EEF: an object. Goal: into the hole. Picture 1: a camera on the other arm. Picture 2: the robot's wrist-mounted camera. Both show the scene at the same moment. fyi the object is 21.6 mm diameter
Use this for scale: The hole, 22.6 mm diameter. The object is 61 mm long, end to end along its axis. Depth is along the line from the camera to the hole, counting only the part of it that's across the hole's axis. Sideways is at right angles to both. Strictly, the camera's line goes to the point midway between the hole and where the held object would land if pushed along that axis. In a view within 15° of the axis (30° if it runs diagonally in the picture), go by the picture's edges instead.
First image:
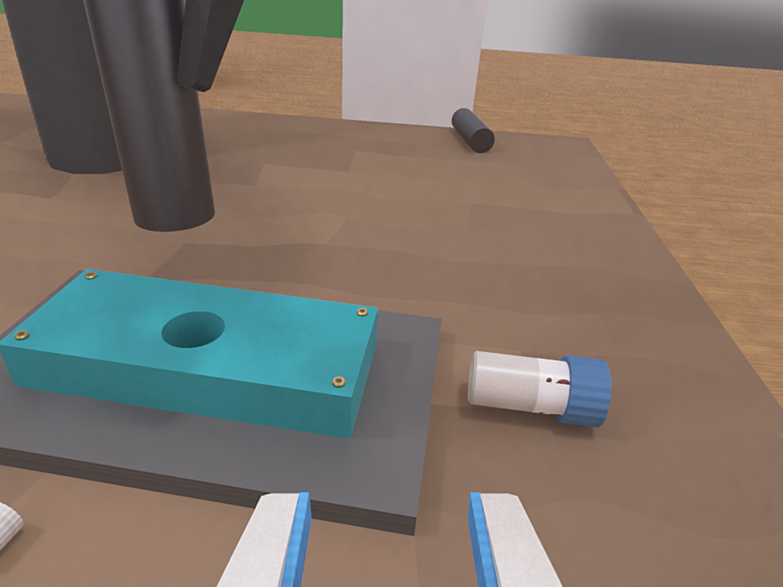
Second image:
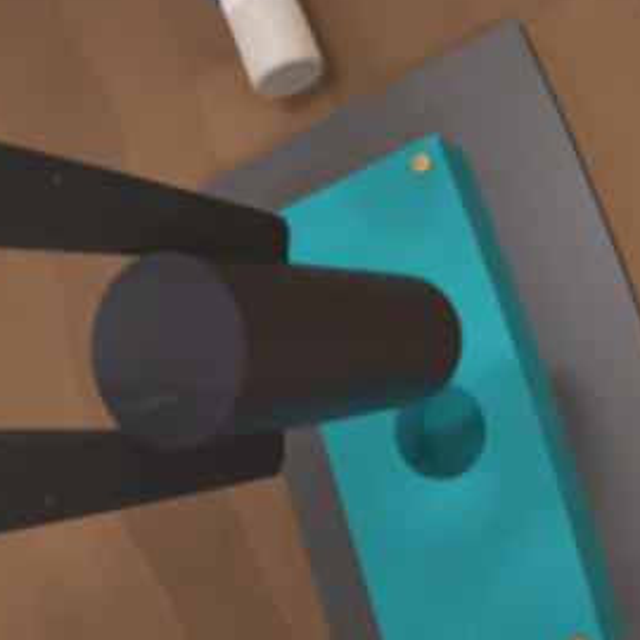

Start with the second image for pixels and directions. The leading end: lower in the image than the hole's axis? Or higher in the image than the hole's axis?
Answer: Higher

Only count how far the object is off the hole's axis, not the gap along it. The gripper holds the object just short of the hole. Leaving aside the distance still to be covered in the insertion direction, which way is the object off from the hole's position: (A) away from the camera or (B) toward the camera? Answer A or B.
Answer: B

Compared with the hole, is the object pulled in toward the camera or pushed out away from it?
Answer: Pulled in

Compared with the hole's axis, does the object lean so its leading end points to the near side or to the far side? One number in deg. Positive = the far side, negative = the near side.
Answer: -1

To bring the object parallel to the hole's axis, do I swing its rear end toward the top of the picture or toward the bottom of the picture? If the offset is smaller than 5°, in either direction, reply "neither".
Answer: neither

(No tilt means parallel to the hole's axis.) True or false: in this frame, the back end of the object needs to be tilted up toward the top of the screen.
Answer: True

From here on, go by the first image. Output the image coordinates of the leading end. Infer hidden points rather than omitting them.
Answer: (175, 215)

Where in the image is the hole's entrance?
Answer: (193, 328)

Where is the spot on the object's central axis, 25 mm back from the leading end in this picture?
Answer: (158, 125)

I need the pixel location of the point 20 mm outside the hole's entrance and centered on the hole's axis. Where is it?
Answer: (185, 283)

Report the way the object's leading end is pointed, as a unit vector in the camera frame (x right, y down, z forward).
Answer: [-0.03, 0.85, 0.52]

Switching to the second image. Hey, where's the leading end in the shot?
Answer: (401, 340)

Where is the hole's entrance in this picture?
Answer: (439, 431)

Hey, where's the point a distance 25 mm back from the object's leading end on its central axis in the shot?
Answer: (326, 343)

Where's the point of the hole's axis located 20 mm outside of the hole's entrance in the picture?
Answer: (404, 437)

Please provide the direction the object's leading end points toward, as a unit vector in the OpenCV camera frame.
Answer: [0.59, -0.02, 0.80]

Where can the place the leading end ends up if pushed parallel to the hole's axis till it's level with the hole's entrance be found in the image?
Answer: (505, 345)

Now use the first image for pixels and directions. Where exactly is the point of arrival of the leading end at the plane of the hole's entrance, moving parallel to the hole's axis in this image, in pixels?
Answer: (202, 371)
